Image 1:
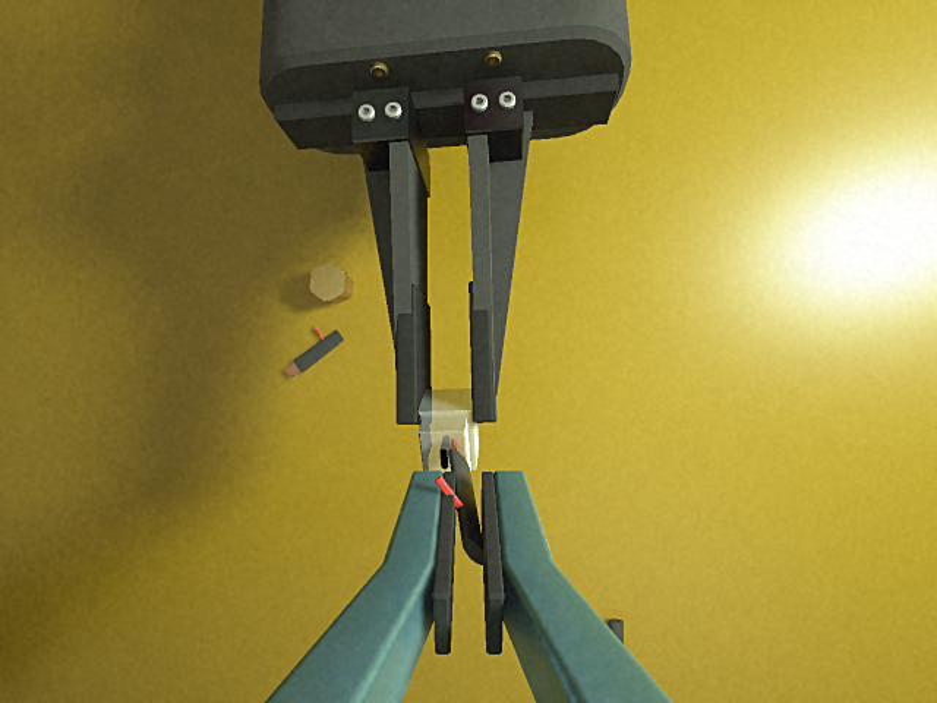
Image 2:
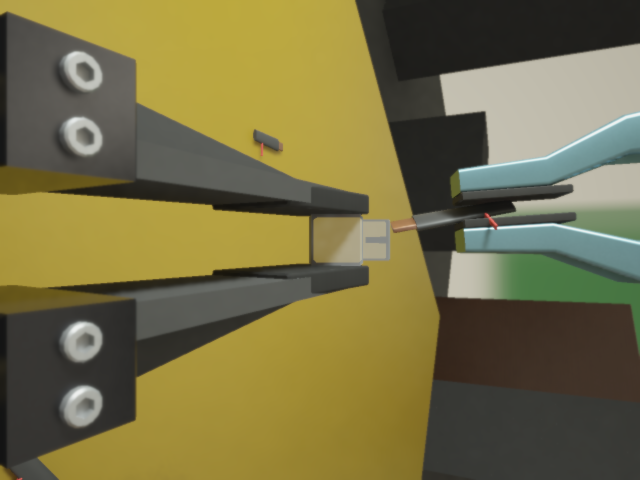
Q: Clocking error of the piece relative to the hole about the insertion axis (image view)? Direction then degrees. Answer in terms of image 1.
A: CCW 27 deg

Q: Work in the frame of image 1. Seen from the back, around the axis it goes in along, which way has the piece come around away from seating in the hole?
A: Counterclockwise

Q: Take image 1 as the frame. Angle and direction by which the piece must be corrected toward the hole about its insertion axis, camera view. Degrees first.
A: 27° clockwise

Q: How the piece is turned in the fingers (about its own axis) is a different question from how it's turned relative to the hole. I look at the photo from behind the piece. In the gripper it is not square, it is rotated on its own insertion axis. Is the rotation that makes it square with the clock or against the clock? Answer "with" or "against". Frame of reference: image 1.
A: with

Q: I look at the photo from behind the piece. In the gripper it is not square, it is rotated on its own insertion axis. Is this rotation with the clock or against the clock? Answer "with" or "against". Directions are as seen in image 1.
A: against

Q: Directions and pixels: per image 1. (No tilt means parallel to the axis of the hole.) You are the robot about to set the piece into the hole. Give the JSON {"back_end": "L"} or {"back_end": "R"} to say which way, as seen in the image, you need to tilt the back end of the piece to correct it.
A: {"back_end": "L"}

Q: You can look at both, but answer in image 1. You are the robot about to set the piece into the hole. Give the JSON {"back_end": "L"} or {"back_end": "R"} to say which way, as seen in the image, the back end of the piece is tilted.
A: {"back_end": "R"}

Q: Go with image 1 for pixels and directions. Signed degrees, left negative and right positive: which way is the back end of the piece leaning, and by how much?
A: +10°

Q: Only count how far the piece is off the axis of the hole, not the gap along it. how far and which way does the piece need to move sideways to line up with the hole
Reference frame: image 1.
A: 2.7 mm left

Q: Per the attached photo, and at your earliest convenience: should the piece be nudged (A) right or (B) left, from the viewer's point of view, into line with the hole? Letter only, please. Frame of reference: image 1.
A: B

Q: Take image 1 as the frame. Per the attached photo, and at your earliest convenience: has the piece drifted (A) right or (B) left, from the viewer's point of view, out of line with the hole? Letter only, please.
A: A

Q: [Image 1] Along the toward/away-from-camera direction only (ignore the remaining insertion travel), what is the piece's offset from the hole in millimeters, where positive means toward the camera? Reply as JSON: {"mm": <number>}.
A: {"mm": 5.0}

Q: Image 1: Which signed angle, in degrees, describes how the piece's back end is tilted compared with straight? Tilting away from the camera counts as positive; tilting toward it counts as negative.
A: -2°
